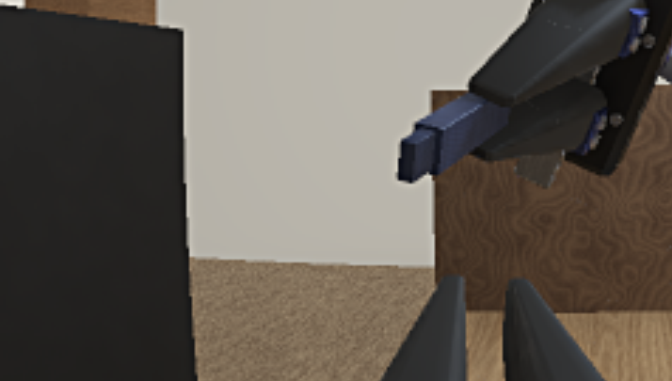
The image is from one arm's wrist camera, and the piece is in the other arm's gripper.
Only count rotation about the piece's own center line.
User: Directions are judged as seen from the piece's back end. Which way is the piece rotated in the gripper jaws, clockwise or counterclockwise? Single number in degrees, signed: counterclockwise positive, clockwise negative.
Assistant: -13.3
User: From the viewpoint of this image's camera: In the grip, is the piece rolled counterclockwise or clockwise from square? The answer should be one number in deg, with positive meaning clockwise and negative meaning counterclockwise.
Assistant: -13.3
